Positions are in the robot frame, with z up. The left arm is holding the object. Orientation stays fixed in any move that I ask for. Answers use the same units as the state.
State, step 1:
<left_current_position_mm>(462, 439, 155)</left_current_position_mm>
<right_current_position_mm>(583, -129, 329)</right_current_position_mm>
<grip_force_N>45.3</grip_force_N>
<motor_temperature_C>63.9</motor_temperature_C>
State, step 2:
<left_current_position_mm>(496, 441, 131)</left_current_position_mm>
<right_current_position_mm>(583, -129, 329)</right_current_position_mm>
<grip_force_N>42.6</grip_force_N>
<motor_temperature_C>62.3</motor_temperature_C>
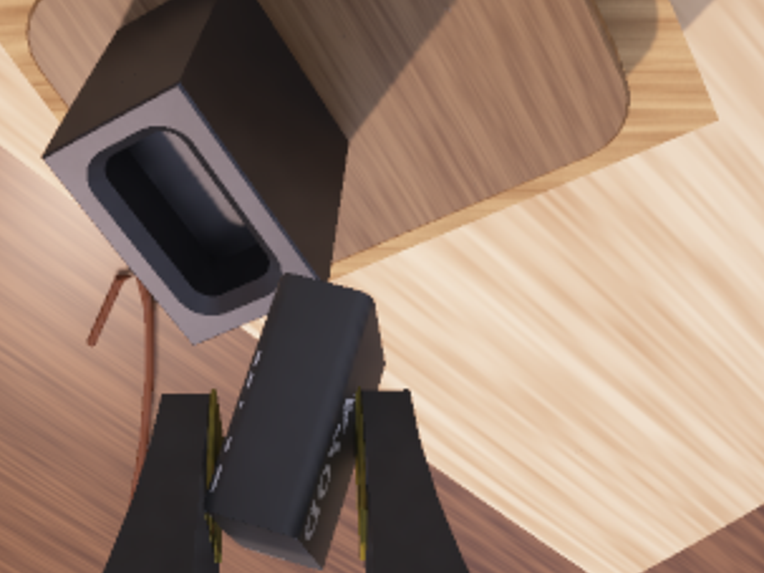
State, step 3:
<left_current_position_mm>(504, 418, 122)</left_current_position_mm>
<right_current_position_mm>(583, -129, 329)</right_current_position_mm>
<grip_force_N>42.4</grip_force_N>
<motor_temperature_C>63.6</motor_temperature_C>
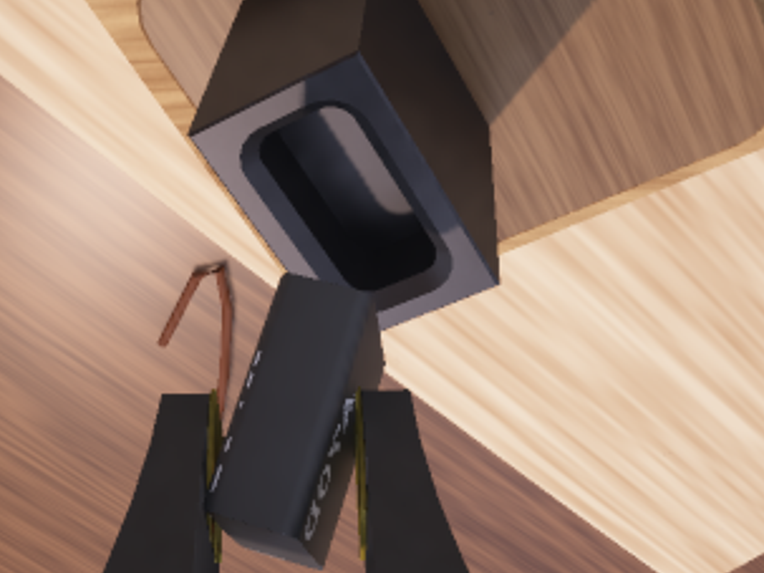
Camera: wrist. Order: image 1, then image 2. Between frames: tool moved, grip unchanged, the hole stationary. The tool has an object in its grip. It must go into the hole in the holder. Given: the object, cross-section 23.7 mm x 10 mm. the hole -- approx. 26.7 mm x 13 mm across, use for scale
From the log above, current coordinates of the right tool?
(583, -129, 329)
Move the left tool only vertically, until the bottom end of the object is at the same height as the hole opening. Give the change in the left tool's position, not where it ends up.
(0, 0, -18)
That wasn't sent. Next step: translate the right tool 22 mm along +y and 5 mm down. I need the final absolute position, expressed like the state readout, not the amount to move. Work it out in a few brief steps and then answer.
Now at (583, -129, 329)
Move by (0, 22, -5)
x: 583 + 0 = 583
y: -129 + 22 = -107
z: 329 - 5 = 324
Answer: (583, -107, 324)
